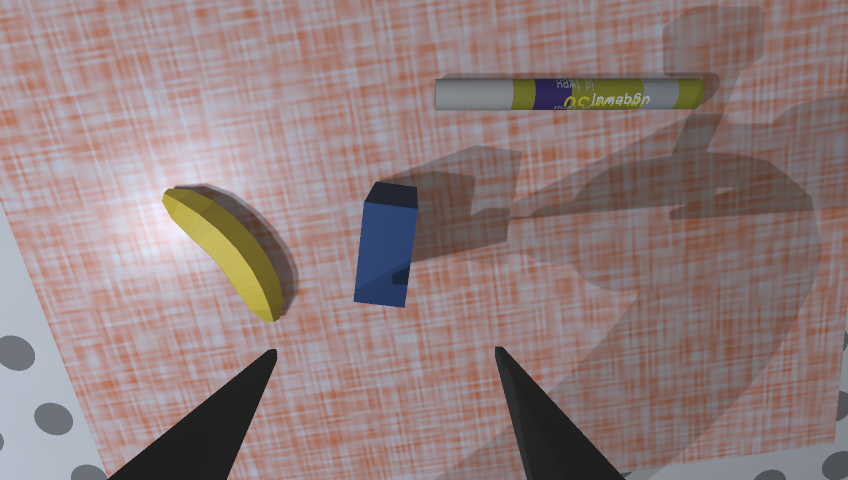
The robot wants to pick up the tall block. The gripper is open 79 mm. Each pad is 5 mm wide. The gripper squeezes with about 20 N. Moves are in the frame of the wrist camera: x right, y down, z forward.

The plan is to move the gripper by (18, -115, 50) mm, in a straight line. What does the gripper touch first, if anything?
Nothing

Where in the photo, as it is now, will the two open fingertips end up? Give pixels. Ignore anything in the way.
(350, 82) and (517, 82)

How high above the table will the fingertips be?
36 mm

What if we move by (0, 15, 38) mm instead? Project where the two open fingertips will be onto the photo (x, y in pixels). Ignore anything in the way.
(304, 367) and (482, 365)

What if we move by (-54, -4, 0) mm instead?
(126, 342) and (346, 339)
